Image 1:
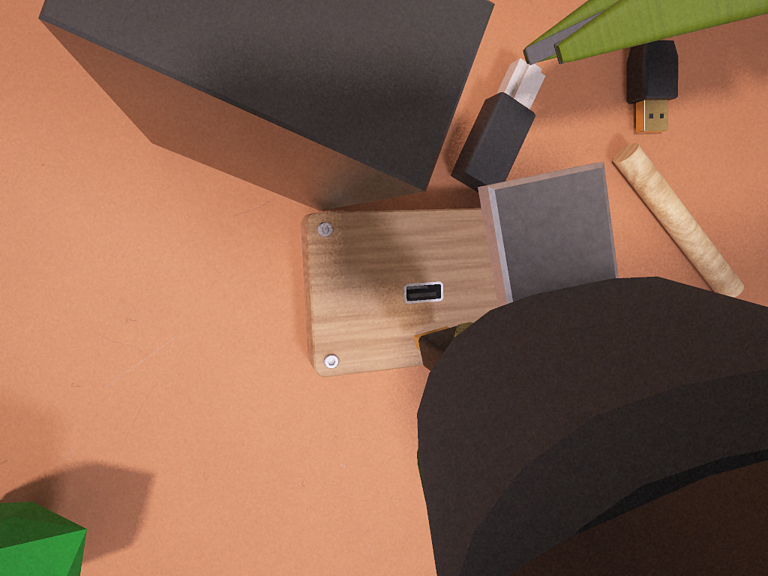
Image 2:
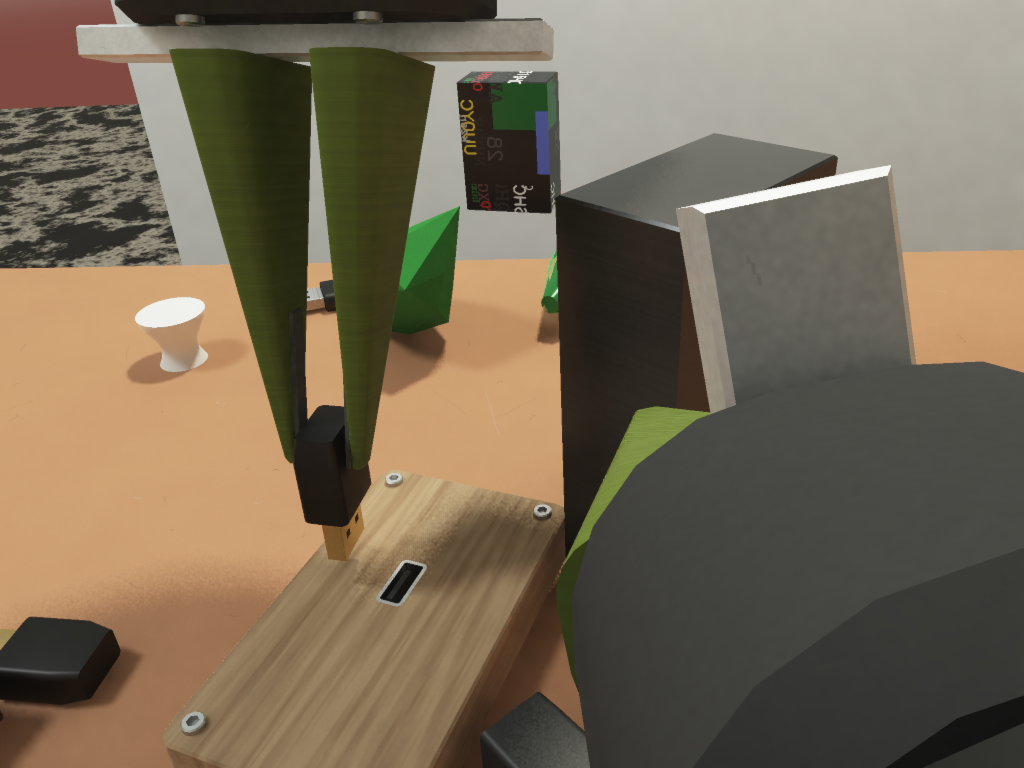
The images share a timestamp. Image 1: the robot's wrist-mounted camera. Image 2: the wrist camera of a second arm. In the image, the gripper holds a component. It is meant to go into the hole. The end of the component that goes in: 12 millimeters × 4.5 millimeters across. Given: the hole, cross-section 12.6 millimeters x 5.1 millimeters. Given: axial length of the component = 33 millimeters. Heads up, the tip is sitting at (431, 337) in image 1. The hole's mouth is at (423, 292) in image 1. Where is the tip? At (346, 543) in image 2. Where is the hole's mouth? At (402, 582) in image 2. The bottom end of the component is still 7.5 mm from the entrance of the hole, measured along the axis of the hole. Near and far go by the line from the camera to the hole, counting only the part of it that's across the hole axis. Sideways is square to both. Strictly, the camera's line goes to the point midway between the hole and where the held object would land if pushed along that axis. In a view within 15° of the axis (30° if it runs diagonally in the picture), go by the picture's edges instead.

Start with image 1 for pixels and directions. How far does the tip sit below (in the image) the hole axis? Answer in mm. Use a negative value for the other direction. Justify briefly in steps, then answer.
Tip at (431, 337), hole at (423, 292)
Gap along the axis ≈ 7.5 mm
Pushed straight in, it lands at (423, 332)
Its miss has a component of 37.0 px down in the image
Scale that way ≈ 2.92 px/mm
Offset = 37.0 / 2.92 = 12.7 mm
Answer: 12.7
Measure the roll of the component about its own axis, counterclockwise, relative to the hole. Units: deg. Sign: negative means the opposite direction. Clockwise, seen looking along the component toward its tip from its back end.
10
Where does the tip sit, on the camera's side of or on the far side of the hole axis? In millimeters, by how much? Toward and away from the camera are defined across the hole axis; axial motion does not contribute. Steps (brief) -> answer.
Image 1: tip at (431, 337), hole at (423, 292)
Image 2: tip at (346, 543), hole at (402, 582)
Let g be the gap along the axis, d the offset away from image 1's camera, and s the offset downward in image 1
s ≈ 12.7 mm
In image 1 it looks 7.0 mm out along the axis: 0.39 g + 0.92 d - 0.09 s = 7.0
In image 2 it looks 11.2 mm out along the axis: 0.73 g - 0.33 d + 0.6 s = 11.2
Solving: g = 7.5 mm, d = 5.7 mm
Answer: 5.7 mm to the far side
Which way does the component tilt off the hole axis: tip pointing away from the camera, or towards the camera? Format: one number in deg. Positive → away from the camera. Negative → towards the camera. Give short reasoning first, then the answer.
Tip at (431, 337)
10 mm back along its center line: (443, 343)
If it were straight, that would be at (443, 343)
The difference has a component of 0.5 px towards the camera
At about 2.9 px/mm, that's 0.5 / 2.9 = 0.2 mm
Its back end leans asin(0.2 / 10) = 1° that way, so its tip points away from the camera
Answer: 1
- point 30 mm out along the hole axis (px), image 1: (462, 305)
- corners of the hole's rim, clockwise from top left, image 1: (406, 286), (440, 283), (441, 298), (406, 301)
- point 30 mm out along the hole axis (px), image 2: (385, 479)
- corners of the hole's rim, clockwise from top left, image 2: (405, 562), (424, 566), (398, 604), (378, 598)
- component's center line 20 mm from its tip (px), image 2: (334, 474)
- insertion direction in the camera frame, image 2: [0.05, 0.85, 0.52]
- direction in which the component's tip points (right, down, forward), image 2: [0.04, 0.86, 0.50]
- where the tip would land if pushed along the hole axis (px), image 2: (351, 567)
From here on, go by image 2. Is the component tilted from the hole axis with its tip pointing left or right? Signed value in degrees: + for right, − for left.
-1
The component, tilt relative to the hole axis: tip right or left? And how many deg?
1 deg left
